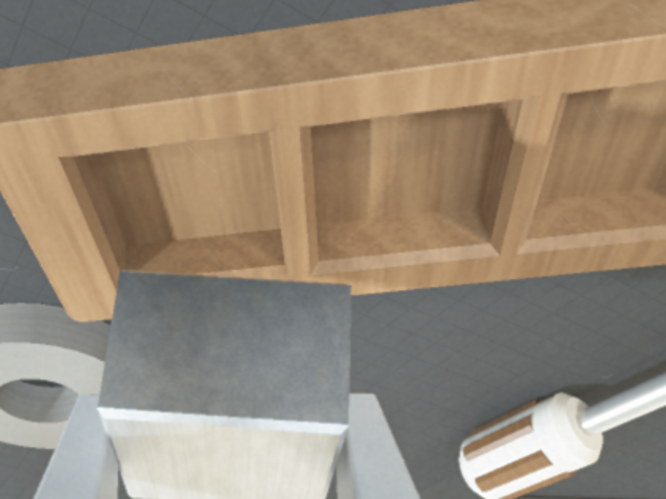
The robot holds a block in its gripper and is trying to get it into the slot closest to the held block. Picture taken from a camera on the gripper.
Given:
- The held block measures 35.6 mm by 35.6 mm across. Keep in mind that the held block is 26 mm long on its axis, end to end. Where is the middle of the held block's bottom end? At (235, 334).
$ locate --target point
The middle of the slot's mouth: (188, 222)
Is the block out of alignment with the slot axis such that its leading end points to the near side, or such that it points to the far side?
near side
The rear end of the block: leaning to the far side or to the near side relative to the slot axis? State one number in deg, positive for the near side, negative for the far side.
-3
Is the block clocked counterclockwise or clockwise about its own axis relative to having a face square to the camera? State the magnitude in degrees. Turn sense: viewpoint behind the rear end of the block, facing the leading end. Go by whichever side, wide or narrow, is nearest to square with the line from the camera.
3° counterclockwise
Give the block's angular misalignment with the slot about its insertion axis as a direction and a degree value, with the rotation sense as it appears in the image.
clockwise 8 deg
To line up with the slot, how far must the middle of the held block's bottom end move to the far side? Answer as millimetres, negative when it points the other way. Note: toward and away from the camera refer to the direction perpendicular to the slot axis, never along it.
+6.8
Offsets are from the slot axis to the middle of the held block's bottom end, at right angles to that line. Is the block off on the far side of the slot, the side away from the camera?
No
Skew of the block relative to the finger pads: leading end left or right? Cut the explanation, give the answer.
right
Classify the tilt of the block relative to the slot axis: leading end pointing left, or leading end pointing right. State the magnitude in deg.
5° right
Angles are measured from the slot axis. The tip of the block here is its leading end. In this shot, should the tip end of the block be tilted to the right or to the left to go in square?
It should be tilted to the left.
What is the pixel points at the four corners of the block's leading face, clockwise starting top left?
(127, 270), (344, 283), (321, 386), (149, 375)
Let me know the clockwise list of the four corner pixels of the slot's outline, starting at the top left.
(72, 164), (269, 139), (285, 271), (124, 288)
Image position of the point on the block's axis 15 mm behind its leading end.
(228, 411)
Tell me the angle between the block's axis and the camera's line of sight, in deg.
58
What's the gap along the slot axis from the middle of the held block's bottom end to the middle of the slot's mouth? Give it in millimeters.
32.1 mm
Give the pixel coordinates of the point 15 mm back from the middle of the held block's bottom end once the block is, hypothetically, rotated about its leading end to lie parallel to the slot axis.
(236, 409)
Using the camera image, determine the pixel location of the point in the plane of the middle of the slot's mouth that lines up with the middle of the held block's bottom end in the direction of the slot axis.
(232, 198)
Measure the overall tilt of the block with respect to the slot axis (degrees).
6
